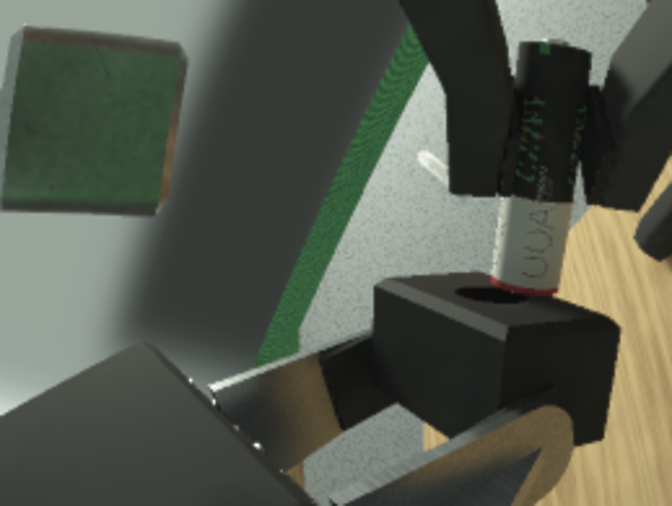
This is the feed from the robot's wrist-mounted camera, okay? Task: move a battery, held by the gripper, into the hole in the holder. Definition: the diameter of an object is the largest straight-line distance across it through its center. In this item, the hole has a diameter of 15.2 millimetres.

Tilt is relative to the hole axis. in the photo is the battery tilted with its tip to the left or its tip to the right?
left

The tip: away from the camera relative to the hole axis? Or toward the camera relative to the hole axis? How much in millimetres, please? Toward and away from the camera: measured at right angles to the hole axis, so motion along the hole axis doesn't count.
Unclear from this view: probably between 3.0 mm toward and 7.0 mm away. I'd look again from closer, or from another side.

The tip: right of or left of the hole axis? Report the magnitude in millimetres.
right, 6.5 mm

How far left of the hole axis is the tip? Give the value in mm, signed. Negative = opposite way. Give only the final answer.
-6.5

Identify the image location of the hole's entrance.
x=492, y=294

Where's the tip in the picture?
x=524, y=286

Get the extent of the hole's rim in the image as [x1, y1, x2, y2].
[454, 286, 529, 303]

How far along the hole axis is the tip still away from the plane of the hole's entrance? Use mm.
1.2 mm

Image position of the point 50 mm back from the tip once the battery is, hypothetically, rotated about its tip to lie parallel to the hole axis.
x=541, y=46

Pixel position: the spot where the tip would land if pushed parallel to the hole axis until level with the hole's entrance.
x=524, y=291
